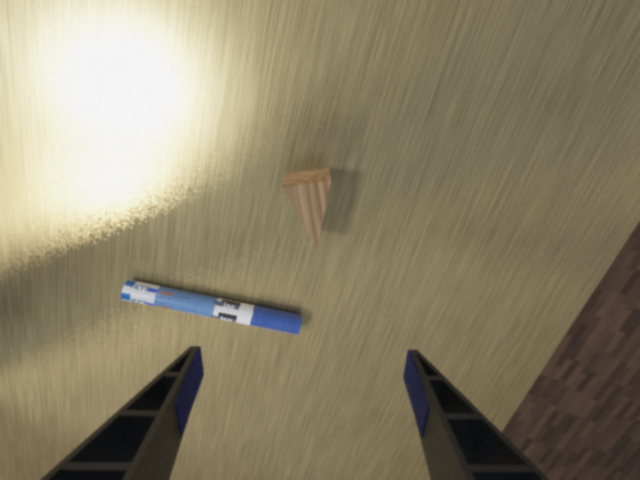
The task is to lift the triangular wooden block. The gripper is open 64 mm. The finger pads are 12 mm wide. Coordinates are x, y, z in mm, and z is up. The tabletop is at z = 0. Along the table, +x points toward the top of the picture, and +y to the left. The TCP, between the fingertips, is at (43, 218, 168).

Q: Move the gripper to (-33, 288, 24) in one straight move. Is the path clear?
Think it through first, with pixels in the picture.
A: Path of the gripper's tip: (304, 362) to (216, 307)
Height above the table: 168 mm to 24 mm
Nothing is in the way.
Answer: Yes

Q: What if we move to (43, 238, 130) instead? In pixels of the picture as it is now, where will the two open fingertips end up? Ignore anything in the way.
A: (177, 294) and (334, 298)

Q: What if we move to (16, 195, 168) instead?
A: (278, 420) and (461, 422)

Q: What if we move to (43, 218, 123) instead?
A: (231, 287) and (381, 290)

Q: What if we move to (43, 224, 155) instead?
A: (194, 335) and (379, 338)

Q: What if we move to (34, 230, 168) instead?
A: (166, 383) and (363, 386)

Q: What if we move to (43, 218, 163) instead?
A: (206, 352) and (402, 355)

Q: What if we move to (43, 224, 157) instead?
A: (194, 337) and (380, 340)

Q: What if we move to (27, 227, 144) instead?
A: (200, 350) and (364, 353)
